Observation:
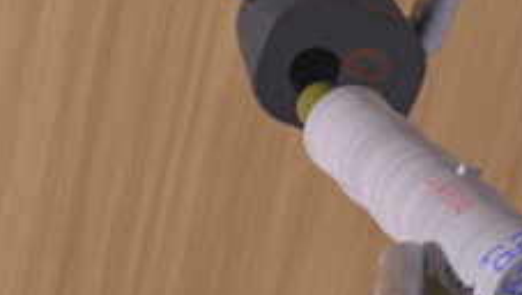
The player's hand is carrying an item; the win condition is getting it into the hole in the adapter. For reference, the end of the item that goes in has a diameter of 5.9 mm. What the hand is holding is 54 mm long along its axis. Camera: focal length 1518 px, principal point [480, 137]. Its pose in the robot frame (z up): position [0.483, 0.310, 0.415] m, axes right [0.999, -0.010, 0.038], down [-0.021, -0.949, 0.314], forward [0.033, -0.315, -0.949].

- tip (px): [319, 105]
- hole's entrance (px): [316, 73]
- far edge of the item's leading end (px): [328, 125]
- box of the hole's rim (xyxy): [288, 47, 343, 99]
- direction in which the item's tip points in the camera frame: [-0.45, -0.33, 0.83]
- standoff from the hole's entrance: 5 mm
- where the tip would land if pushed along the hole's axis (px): [314, 92]
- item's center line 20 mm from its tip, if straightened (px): [346, 170]
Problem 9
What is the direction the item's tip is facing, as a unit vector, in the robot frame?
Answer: [-0.41, 0.06, -0.91]
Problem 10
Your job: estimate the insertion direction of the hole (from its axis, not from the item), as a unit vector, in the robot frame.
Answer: [-0.20, 0.06, -0.98]
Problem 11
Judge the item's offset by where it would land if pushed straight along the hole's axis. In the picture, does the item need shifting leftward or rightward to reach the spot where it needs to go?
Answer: It needs shifting rightward.
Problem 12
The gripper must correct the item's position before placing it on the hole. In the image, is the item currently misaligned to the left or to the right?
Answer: To the left
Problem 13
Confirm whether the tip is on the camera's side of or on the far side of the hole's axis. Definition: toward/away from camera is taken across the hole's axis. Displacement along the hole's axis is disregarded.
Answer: far side
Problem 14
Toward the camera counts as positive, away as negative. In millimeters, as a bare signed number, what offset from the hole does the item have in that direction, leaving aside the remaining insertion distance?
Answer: -2
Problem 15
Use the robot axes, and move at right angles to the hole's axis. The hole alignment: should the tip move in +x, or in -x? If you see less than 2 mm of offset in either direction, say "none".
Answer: none
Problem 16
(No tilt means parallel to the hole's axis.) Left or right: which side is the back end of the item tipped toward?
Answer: Right
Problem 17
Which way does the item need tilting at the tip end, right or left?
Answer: Right
